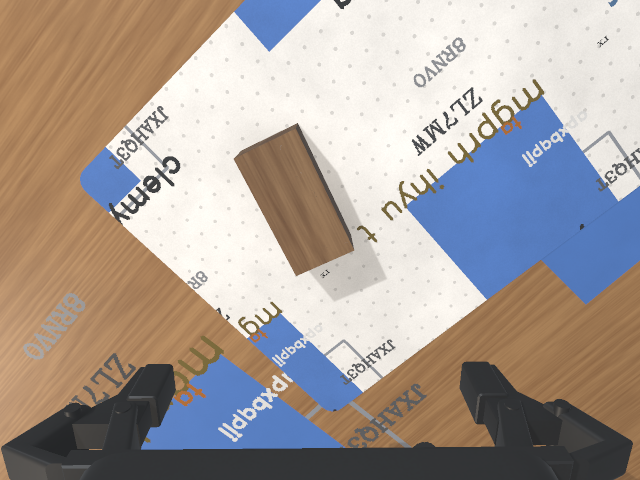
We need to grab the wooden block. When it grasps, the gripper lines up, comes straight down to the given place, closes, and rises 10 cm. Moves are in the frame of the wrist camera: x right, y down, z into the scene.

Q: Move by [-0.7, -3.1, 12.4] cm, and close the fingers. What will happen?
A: It slips out as the fingers close.

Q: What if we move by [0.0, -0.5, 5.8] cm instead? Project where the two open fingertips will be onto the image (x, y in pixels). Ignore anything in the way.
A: [211, 332] and [424, 331]

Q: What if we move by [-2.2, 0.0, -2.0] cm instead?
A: [86, 396] and [409, 393]

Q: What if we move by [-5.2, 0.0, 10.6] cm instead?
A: [139, 324] and [315, 323]

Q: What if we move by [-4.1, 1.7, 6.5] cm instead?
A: [131, 373] and [338, 372]

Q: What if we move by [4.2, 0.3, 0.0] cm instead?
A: [293, 387] and [578, 385]

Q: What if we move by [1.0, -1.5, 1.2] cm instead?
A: [210, 328] and [477, 326]
